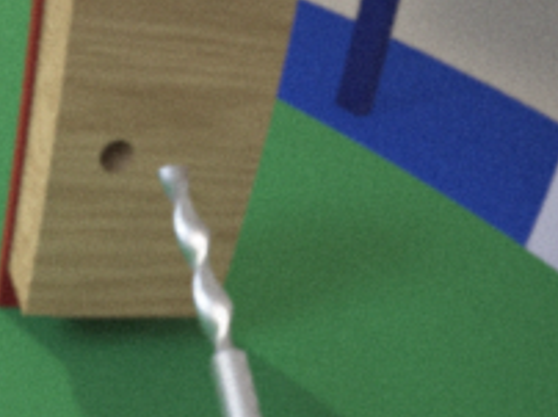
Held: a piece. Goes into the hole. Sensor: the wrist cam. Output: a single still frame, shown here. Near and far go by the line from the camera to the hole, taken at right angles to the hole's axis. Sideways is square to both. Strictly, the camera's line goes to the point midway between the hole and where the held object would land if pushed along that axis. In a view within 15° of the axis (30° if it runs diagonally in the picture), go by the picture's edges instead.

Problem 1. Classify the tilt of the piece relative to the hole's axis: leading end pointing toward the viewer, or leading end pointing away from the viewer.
toward
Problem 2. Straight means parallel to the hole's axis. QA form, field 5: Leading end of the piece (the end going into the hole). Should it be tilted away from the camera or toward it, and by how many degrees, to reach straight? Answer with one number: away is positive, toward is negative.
13°
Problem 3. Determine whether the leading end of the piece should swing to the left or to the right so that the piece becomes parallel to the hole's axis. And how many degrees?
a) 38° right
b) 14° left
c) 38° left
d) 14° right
b
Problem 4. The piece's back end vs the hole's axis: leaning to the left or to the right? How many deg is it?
left, 14°
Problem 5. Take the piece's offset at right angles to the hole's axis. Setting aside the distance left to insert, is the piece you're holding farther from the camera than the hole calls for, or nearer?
Nearer
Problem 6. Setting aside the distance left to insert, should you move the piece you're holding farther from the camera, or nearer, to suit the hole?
Farther
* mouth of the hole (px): (117, 156)
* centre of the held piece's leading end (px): (173, 170)
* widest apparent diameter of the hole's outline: 37 px
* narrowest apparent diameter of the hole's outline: 32 px
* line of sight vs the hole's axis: 32°
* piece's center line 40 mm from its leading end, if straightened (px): (265, 300)
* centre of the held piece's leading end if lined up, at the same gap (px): (146, 200)
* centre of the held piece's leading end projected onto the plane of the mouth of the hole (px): (141, 129)
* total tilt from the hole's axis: 19°
